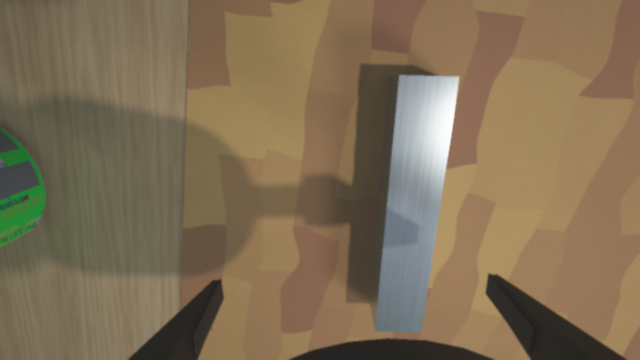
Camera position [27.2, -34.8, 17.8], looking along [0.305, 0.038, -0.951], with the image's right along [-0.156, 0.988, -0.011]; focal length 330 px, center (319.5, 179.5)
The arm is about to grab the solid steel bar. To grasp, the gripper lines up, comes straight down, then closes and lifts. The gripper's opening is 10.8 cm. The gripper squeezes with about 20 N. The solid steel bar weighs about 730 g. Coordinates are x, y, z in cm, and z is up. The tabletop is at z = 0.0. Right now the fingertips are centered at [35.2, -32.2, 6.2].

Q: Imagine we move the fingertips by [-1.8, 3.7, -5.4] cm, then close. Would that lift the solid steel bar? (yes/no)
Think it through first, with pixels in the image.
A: Open fingertips: [320, 210] and [515, 205]
Their height above the table: 0.8 cm
Way in: clear.
The fingers overlap it by 1.7 cm from their tips.
Width at the pads: 2.6 cm
Once gripped, the pads press on it head-on.
Weight: about 730 g
Center of mass: [405, 210], 0.1 cm horizontally from the middle of where it's gripped
The pads can hold that.
Answer: yes

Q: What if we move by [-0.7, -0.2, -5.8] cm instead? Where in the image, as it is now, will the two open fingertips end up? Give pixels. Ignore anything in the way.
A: [249, 215] and [438, 211]

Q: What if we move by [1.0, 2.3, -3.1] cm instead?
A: [284, 273] and [497, 269]
